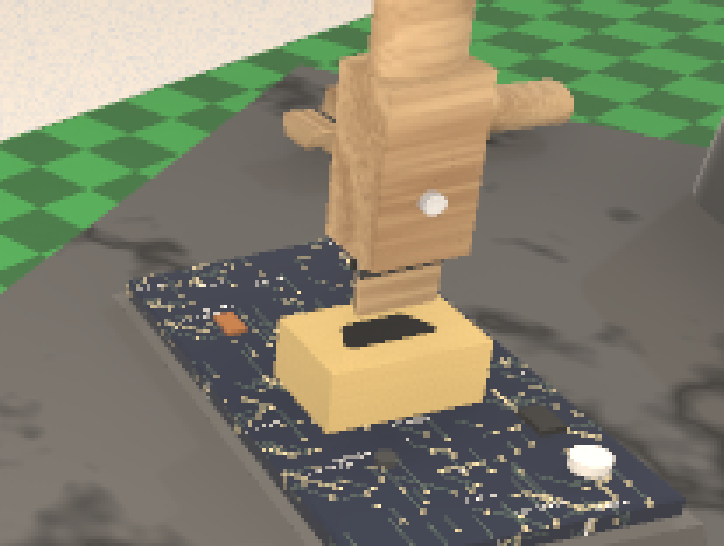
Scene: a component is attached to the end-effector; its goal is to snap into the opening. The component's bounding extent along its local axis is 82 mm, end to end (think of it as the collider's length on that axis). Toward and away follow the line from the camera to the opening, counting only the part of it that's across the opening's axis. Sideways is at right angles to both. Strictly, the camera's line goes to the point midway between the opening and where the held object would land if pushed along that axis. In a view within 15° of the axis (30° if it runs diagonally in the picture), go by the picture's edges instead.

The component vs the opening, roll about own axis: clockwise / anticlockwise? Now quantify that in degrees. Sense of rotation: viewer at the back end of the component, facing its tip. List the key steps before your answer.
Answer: Across its tip, its midline runs from x=350, y=309 to x=426, y=294
Matched to the opening, that would run from x=350, y=309 to x=426, y=293
So it's rolled about 1° clockwise
So: 1° clockwise
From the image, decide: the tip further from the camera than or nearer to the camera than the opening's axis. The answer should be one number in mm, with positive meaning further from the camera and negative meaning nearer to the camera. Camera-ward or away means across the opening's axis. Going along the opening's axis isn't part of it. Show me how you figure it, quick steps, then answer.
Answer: Tip at x=388, y=301, opening at x=382, y=329
Gap along the axis ≈ 3.4 mm
Pushed straight in, it lands at x=386, y=315
Its miss has a component of 13.7 px further from the camera
Scale that way ≈ 2.71 px/mm
Offset = 13.7 / 2.71 = 5.1 mm
So: 5.1
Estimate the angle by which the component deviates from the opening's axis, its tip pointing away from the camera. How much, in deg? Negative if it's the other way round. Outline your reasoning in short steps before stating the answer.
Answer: If it were straight, the component would be seen about 58° from end-on
It's seen about 59° from end-on
Its back end leans 59 - 58 = 1° further from the camera, so its tip points nearer to the camera
So: -1
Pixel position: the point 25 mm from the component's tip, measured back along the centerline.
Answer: x=401, y=189
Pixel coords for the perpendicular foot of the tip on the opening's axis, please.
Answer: x=384, y=315
